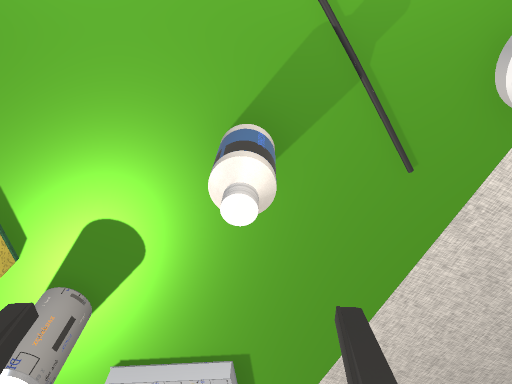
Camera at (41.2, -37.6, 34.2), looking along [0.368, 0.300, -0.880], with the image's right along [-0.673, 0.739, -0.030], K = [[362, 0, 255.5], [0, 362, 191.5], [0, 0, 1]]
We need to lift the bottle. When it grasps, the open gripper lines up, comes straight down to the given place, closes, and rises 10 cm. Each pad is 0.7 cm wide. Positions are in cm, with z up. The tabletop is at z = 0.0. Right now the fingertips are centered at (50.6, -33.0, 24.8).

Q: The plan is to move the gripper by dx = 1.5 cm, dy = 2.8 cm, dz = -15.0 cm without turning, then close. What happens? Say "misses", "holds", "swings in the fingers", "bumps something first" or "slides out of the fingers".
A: holds

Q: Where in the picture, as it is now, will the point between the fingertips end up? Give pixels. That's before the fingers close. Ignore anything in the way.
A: (242, 189)
